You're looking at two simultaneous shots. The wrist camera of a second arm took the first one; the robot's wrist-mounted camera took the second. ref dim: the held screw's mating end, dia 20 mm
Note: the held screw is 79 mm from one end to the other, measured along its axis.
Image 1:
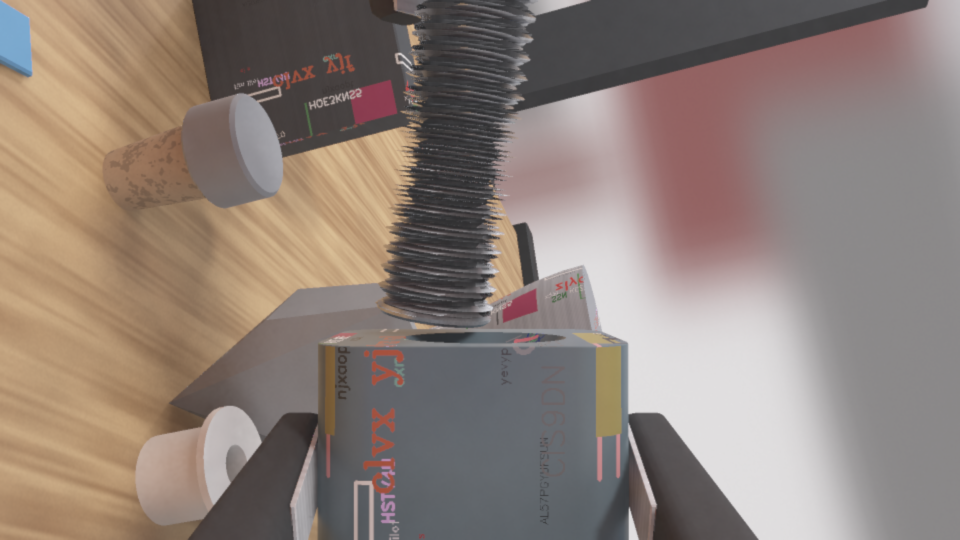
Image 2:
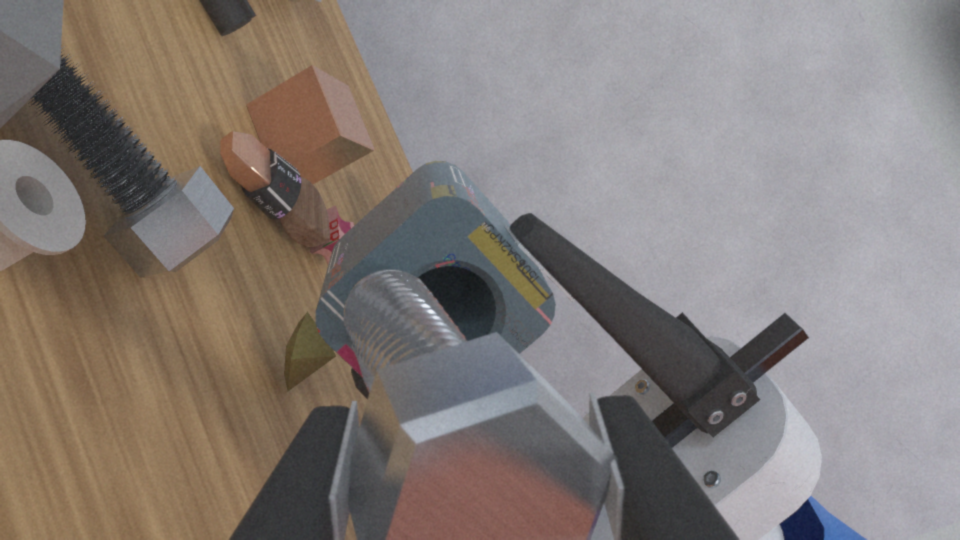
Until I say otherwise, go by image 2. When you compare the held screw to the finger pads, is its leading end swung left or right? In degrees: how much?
Left, 15°
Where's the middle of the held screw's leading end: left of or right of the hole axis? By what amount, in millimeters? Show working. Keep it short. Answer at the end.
Leading end at (387, 311), hole at (449, 314)
Gap along the axis ≈ 2.9 mm
Pushed straight in, it lands at (388, 306)
Its miss has a component of 60.3 px left
Scale that way ≈ 4.58 px/mm
Offset = 60.3 / 4.58 = 13.2 mm
Final answer: Left, 13.2 mm
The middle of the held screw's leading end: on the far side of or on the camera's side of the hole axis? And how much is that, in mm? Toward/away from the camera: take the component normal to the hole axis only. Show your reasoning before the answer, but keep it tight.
Image 2: leading end at (387, 311), hole at (449, 314)
Image 1: leading end at (433, 315), hole at (484, 337)
Let g be the gap along the axis, d the offset away from image 2's camera, and s the offset to the right in image 2
s ≈ -13.2 mm
In image 2 it looks -2.9 mm out along the axis: 0.35 g + 0.93 d + 0.1 s = -2.9
In image 1 it looks 3.6 mm out along the axis: 1.0 g - 0.06 d - 0.04 s = 3.6
Solving: g = 2.9 mm, d = -2.8 mm
Final answer: Camera's side, 2.8 mm
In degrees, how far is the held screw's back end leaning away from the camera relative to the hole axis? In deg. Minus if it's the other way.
+1
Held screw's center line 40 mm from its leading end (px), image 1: (466, 75)
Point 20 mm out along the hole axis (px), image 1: (484, 208)
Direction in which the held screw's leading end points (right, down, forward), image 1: [-0.14, 0.98, 0.11]
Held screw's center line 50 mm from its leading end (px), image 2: (444, 414)
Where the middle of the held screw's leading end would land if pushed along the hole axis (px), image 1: (433, 332)
